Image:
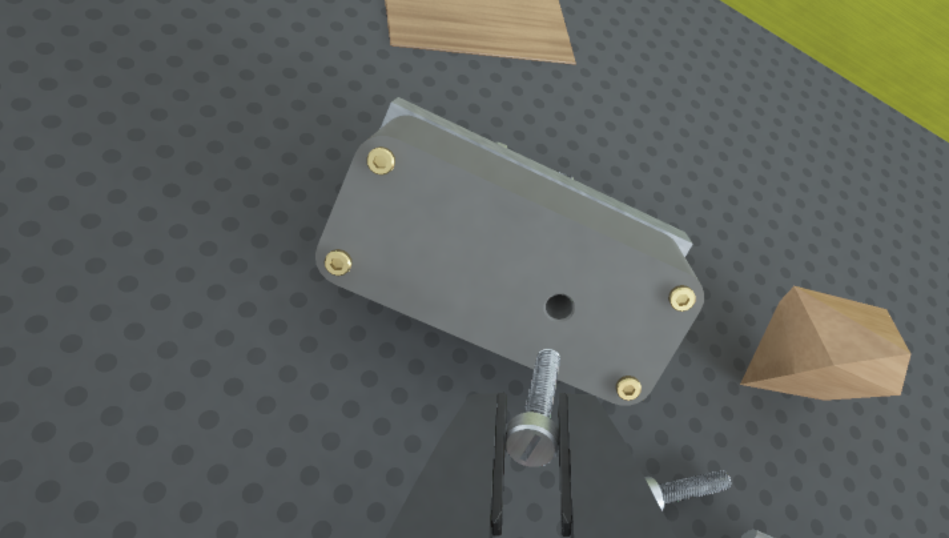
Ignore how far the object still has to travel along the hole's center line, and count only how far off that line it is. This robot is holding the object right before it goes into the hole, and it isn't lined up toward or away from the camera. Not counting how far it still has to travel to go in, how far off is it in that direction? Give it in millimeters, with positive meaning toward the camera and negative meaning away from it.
-5.3 mm

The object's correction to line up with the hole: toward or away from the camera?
Toward

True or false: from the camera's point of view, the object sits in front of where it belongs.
False

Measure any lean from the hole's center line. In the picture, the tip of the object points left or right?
right

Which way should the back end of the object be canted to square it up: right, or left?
It should be canted right.

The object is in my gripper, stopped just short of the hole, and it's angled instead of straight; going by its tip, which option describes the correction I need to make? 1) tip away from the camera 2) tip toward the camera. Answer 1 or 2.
1

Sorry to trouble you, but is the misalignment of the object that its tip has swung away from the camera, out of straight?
No

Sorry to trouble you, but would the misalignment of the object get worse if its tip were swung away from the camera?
No

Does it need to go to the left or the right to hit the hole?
right
